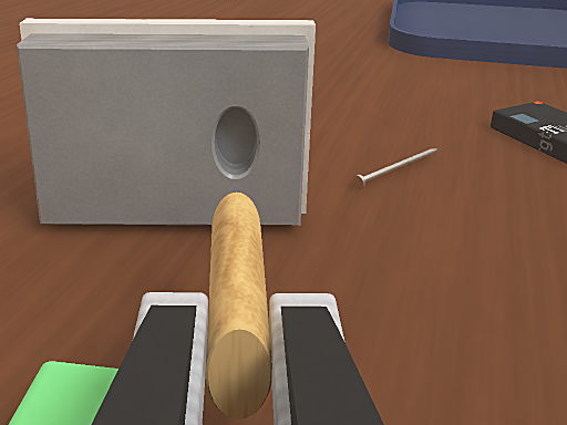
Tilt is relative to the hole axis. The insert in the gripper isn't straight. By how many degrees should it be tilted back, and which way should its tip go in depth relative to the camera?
2°, tip away from the camera
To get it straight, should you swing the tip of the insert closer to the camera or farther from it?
farther
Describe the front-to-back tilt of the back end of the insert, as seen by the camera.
Leaning away from the camera
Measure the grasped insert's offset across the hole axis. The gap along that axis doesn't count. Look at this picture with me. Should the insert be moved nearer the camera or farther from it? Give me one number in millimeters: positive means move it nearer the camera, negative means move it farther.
-0.9 mm
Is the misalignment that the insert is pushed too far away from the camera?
No
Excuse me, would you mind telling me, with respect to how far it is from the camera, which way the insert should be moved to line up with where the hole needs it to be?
Farther from the camera
